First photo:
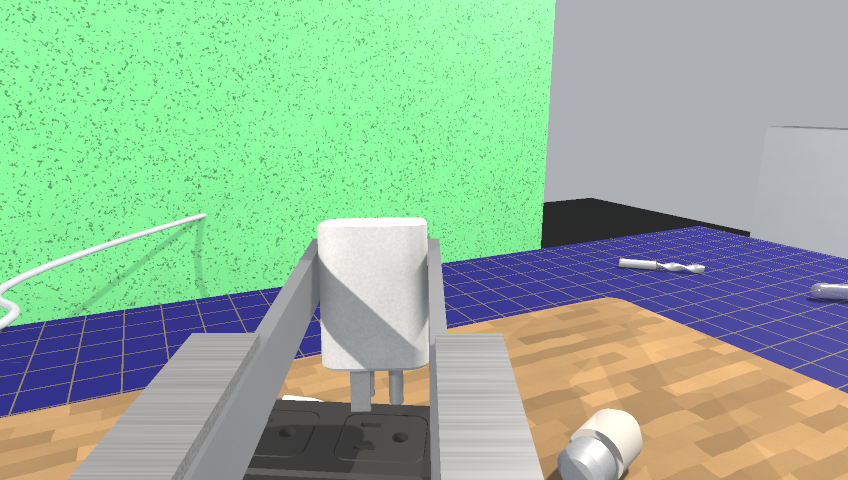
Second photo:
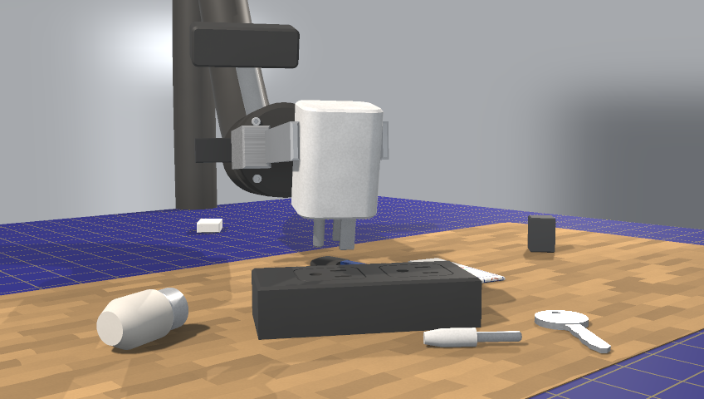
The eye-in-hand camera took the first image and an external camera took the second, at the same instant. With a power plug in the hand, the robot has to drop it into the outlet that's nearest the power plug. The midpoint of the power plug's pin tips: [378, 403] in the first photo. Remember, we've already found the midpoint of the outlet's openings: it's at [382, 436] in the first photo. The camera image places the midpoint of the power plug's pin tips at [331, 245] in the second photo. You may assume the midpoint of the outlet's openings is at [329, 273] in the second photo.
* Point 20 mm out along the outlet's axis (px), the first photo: [381, 382]
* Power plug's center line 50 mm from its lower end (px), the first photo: [375, 253]
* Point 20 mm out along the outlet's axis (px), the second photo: [328, 228]
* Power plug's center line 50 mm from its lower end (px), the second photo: [337, 130]
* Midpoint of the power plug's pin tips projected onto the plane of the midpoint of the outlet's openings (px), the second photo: [331, 273]
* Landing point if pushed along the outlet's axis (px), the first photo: [379, 436]
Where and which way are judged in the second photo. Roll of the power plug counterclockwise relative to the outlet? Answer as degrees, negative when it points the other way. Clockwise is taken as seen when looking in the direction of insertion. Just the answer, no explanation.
4
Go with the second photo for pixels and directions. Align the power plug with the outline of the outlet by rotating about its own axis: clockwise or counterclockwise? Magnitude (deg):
Clockwise, 4°
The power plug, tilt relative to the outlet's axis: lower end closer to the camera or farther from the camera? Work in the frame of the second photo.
Farther
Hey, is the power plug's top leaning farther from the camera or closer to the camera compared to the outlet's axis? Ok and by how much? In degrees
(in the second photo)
Closer, 8°
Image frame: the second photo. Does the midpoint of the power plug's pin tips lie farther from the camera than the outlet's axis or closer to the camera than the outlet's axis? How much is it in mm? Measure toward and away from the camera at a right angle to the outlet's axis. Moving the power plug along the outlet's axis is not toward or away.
0 mm
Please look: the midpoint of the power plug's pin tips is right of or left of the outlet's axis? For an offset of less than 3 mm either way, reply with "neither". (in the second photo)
neither
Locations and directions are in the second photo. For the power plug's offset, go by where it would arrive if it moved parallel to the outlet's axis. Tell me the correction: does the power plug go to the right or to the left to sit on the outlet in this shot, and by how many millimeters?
To the left, 1 millimeter
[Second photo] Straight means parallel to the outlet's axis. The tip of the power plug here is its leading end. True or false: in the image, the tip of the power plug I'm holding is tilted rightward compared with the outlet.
False
